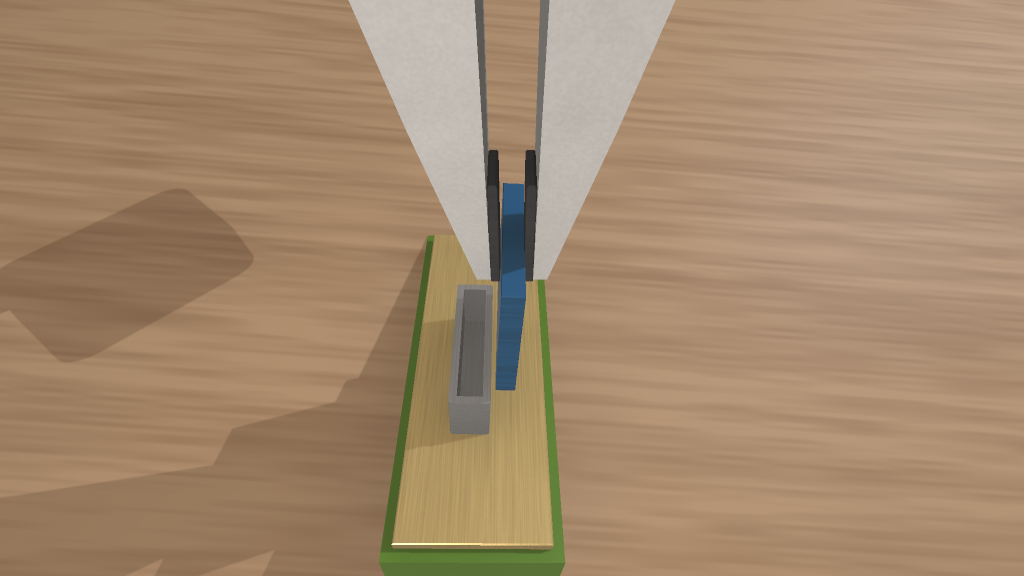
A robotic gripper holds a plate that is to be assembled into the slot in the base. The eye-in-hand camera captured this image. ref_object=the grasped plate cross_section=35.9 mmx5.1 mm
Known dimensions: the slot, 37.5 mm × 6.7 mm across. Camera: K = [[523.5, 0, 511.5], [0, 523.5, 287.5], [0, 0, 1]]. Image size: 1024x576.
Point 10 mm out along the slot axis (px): [472, 315]
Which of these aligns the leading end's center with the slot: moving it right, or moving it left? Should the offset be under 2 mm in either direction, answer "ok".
Left
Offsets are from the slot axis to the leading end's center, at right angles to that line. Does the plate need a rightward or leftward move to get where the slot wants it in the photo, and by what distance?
Leftward, 9.2 mm
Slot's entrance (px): [472, 338]
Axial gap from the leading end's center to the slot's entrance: 2.9 mm
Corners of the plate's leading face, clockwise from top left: [497, 283], [514, 284], [515, 391], [495, 390]
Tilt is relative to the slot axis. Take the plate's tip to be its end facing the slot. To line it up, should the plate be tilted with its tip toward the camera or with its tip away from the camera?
Tilt it 3° with its tip toward the camera.
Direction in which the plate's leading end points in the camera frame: [-0.05, 0.64, 0.77]
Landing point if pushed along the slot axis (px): [505, 339]
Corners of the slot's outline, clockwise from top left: [464, 289], [486, 289], [482, 396], [456, 396]
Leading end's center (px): [505, 333]
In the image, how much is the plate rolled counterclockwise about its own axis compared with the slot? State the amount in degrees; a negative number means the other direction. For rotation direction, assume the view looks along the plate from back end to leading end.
-1
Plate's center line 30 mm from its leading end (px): [511, 259]
